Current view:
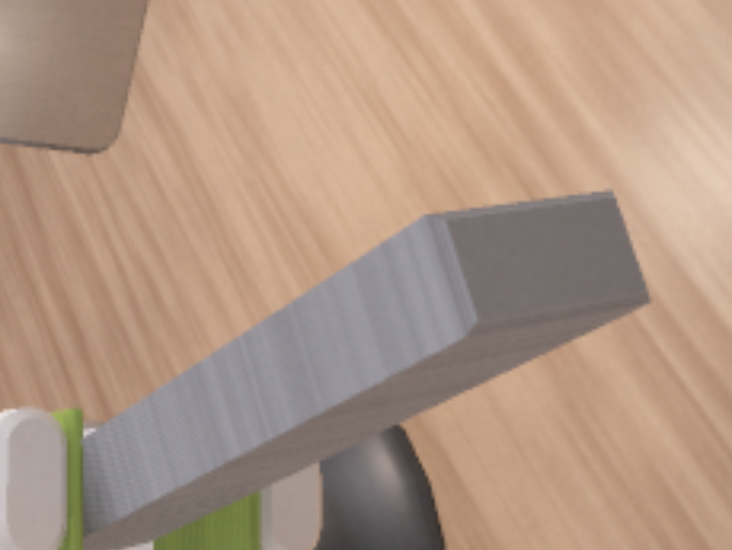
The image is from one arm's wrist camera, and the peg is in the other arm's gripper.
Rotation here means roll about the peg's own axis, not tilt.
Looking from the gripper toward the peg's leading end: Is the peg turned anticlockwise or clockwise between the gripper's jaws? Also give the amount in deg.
12.1° clockwise
